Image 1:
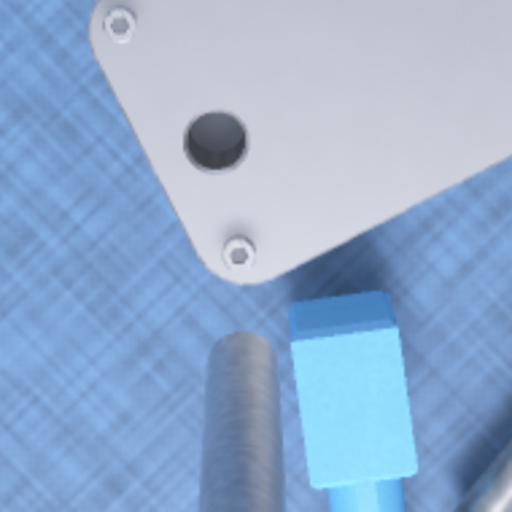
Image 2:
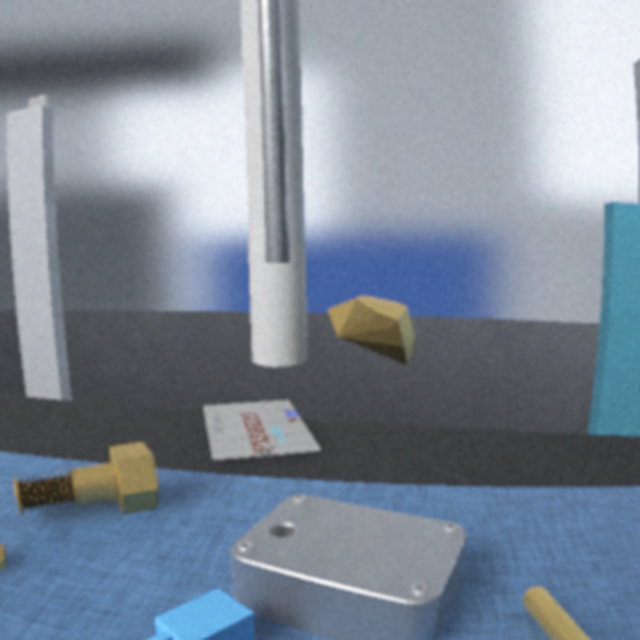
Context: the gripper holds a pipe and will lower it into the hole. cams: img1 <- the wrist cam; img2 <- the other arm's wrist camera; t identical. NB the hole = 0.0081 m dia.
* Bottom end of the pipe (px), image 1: [242, 367]
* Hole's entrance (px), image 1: [216, 141]
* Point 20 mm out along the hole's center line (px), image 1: [213, 176]
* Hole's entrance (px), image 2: [282, 529]
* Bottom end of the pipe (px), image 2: [277, 262]
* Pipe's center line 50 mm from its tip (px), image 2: [272, 79]
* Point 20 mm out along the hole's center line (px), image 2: [281, 472]
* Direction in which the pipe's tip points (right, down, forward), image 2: [0.03, 0.97, 0.24]
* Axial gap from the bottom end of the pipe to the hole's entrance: 82.6 mm
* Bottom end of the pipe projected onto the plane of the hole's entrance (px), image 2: [283, 536]
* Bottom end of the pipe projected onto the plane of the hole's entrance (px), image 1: [242, 156]

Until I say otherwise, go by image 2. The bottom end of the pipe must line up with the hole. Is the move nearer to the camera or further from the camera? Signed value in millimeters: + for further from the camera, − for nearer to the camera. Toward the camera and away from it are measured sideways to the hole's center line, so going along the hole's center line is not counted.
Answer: +4.2

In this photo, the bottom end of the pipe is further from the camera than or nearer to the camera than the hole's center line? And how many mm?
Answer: Nearer, 4.2 mm

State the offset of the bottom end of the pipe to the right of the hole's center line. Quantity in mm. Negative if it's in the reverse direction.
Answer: +0.3

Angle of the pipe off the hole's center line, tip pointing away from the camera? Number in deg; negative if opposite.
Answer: 0.0
